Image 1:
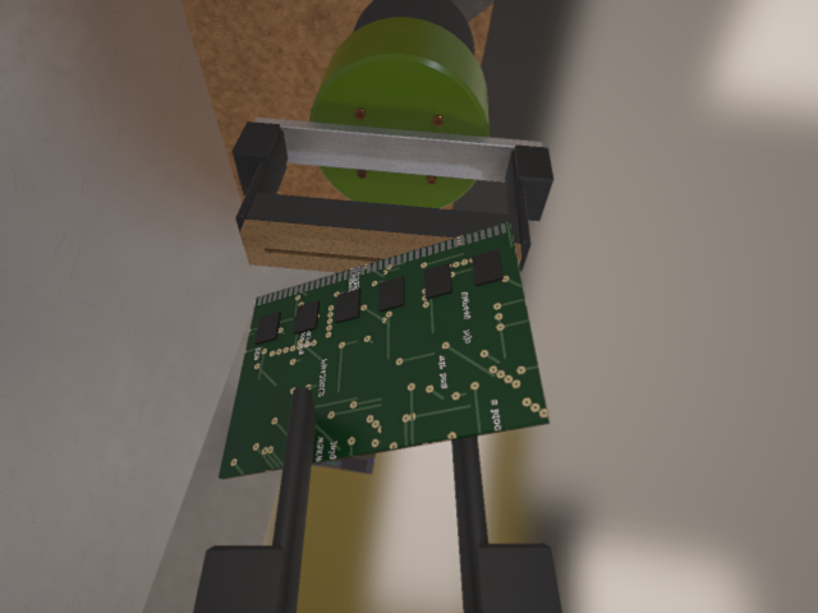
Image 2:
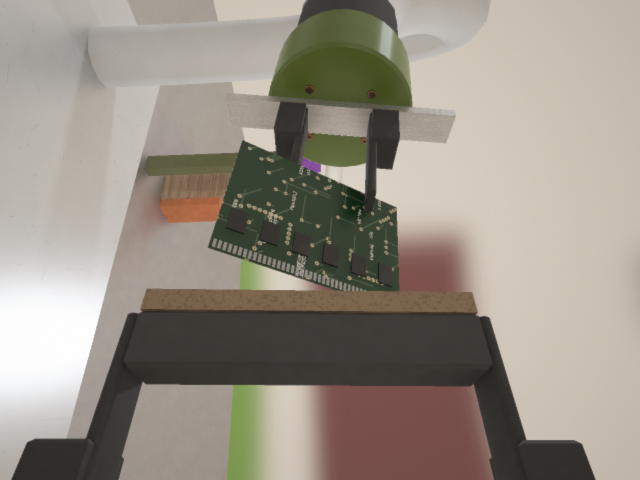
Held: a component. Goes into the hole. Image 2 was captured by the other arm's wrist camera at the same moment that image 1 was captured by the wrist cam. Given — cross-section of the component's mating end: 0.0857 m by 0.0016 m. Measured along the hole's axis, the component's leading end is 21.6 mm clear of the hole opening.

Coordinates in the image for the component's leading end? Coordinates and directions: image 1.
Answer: (373, 263)

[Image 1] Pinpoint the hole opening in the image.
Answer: (380, 261)

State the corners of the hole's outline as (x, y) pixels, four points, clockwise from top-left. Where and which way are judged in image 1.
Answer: (267, 249), (493, 269), (492, 273), (268, 253)

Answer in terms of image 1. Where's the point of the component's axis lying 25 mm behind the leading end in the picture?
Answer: (370, 331)

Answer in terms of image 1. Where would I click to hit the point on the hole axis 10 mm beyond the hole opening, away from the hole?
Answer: (377, 281)

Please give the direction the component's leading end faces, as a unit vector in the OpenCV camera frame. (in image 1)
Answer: [-0.02, -0.80, 0.60]

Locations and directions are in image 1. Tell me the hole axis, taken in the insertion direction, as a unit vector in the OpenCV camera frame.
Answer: [0.08, -0.77, 0.63]

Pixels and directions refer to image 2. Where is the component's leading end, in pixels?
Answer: (311, 281)

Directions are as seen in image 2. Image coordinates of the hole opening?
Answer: (310, 303)

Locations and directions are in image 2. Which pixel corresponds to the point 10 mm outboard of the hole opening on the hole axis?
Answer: (311, 277)

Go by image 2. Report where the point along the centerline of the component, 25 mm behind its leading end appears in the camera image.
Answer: (317, 232)

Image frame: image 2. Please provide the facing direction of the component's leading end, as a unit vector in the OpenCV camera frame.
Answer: [-0.09, 0.80, -0.59]

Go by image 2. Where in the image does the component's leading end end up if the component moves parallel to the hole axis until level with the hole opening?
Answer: (311, 331)

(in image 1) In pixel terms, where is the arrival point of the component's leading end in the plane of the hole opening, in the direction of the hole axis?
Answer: (381, 217)

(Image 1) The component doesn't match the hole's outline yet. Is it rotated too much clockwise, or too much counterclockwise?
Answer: It's rotated too much counterclockwise.

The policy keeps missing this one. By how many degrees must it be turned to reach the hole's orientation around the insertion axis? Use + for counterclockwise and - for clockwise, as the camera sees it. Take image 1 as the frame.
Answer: -25.6°

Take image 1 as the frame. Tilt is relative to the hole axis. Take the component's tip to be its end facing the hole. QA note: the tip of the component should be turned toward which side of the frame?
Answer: Right

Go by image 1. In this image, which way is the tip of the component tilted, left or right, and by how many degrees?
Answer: Left, 5.6 degrees

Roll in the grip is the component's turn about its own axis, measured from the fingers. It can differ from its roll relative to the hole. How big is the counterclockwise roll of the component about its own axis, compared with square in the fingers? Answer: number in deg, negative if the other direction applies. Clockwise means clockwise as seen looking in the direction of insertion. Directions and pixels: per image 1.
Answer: 25.6

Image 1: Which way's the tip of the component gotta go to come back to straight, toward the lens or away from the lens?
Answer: Away

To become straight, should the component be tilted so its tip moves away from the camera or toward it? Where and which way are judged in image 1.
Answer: It should be tilted so its tip moves away from the camera.

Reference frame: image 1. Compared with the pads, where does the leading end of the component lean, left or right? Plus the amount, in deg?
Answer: 0.0°

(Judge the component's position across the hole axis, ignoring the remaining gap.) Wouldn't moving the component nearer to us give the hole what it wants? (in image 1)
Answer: No

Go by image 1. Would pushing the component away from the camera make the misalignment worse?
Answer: No

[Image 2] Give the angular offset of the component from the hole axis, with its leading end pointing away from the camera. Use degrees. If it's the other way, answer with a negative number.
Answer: 2.3

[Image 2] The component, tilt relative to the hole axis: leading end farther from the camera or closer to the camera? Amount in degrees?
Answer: 2.3° farther
